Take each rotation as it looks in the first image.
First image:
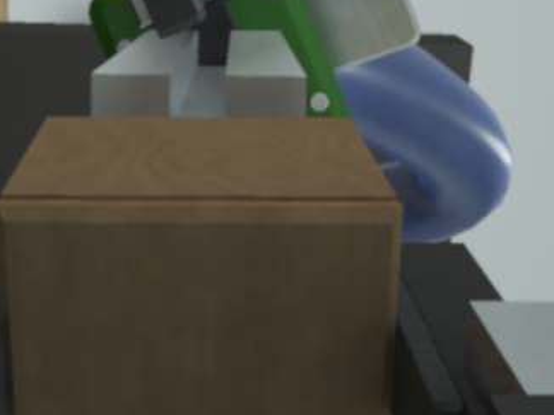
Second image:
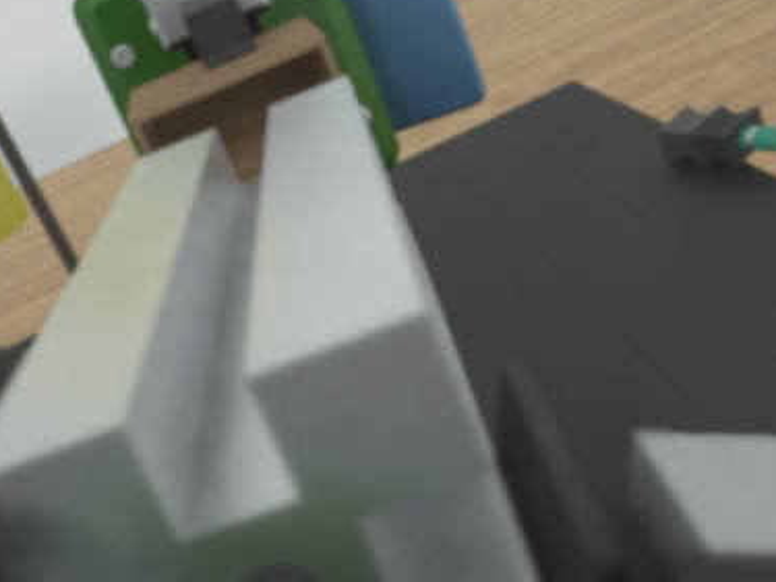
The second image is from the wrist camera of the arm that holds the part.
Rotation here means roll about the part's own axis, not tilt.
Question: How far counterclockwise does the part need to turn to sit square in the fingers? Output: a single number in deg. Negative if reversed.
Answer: 23.5
